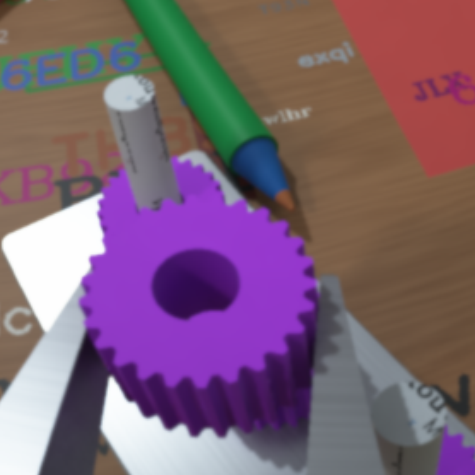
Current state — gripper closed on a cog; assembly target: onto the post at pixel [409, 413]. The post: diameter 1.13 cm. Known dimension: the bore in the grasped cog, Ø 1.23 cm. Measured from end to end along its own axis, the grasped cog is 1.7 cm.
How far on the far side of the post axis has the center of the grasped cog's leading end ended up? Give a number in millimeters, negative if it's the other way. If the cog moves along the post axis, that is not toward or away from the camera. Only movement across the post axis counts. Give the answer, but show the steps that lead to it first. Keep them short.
Leading end at (213, 343), post at (409, 413)
Gap along the axis ≈ 7.0 mm
Pushed straight on, it lands at (220, 363)
Its miss has a component of 72.1 px further from the camera
Scale that way ≈ 5.53 px/mm
Offset = 72.1 / 5.53 = 13.0 mm
=> 13.0

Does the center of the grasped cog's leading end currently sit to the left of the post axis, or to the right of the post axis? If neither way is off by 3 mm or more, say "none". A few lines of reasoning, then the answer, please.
Leading end at (213, 343), post at (409, 413)
Gap along the axis ≈ 7.0 mm
Pushed straight on, it lands at (220, 363)
Its miss has a component of 179.3 px to the left
Scale that way ≈ 6.54 px/mm
Offset = 179.3 / 6.54 = 27.4 mm
=> left

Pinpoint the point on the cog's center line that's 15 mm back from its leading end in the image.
(198, 292)

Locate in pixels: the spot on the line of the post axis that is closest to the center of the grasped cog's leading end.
(410, 394)

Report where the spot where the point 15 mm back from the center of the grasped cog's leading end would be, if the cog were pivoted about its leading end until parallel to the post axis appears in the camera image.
(197, 292)
